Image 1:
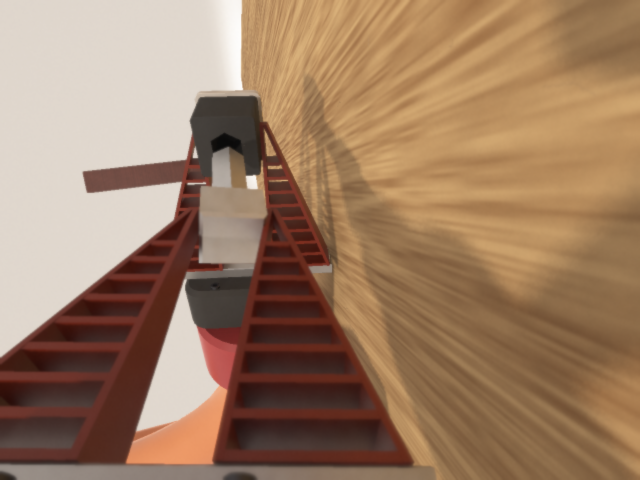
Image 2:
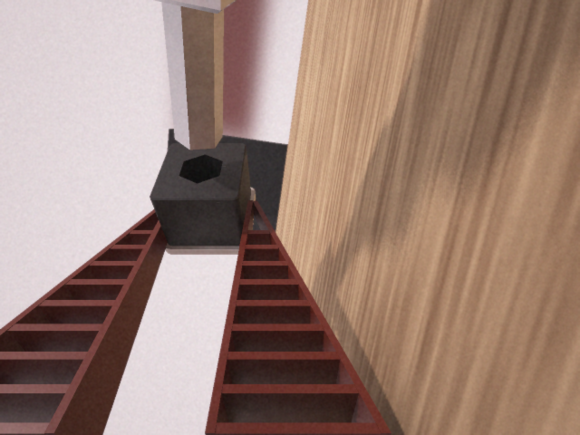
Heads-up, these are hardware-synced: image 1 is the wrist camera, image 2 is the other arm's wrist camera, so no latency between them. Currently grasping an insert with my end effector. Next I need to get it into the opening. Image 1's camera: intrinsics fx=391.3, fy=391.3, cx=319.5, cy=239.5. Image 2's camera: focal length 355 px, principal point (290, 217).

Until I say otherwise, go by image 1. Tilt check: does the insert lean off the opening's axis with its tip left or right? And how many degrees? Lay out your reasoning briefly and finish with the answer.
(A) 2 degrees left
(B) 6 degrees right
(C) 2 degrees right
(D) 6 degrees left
Tip at (227, 162)
50 mm back along its center line: (232, 236)
If it were straight, that would be at (210, 245)
The difference has a component of 19.0 px right
At about 3.38 px/mm, that's 19.0 / 3.38 = 5.6 mm
Its tail end leans asin(5.6 / 50) = 6° that way, so its tip points left
=> D
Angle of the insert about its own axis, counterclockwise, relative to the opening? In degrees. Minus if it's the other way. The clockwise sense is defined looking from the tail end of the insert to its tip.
-11
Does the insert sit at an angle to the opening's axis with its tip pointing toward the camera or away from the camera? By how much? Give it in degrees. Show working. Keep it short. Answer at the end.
Tip at (227, 162)
50 mm back along its center line: (232, 236)
If it were straight, that would be at (210, 245)
The difference has a component of 11.8 px toward the camera
At about 2.44 px/mm, that's 11.8 / 2.44 = 4.8 mm
Its tail end leans asin(4.8 / 50) = 6° that way, so its tip points away from the camera
=> Away, 6 degrees
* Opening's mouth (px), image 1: (227, 148)
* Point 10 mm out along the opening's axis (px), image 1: (224, 160)
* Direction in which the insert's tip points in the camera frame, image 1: [-0.21, -0.60, 0.77]
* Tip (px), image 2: (199, 137)
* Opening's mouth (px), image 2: (201, 168)
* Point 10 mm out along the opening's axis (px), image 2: (195, 141)
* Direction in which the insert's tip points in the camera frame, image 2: [-0.14, 0.72, 0.68]
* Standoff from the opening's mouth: 11.5 mm
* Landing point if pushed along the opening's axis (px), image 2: (206, 168)
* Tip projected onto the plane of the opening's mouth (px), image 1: (230, 148)
